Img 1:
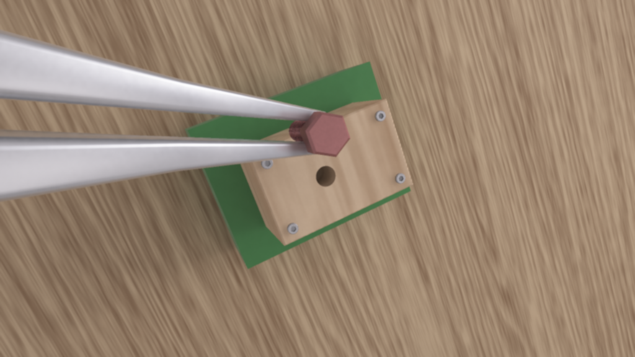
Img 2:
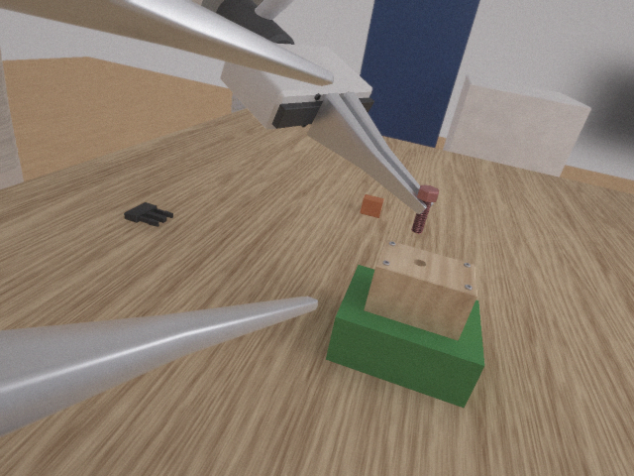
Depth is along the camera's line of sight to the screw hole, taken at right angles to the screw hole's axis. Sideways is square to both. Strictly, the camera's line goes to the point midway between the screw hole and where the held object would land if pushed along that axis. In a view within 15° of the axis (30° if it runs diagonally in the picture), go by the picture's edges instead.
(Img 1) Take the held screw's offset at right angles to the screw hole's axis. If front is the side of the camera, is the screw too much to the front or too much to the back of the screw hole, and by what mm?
Too much to the front, 18.2 mm.

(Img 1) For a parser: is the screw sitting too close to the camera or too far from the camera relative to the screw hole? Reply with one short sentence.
It is too close to the camera.

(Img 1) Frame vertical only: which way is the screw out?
Toward the top

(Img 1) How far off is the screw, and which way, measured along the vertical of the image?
14.8 mm toward the top

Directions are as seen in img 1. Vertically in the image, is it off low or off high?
High
